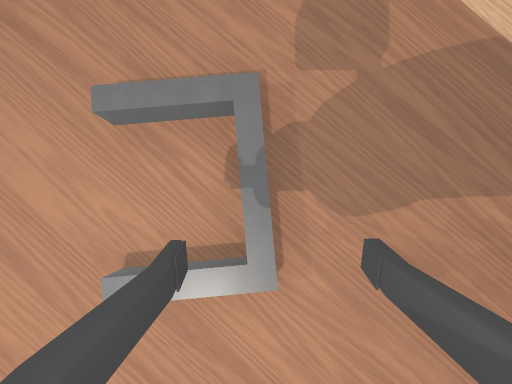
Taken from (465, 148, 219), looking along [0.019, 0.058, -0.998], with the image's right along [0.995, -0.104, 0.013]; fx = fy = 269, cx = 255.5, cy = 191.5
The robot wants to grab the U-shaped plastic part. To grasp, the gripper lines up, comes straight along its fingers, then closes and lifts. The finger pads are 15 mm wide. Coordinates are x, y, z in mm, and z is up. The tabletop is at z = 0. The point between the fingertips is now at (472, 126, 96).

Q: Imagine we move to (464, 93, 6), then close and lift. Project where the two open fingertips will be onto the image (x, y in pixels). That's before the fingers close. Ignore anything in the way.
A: (208, 279) and (309, 278)

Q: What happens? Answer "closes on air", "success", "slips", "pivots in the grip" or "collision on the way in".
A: collision on the way in
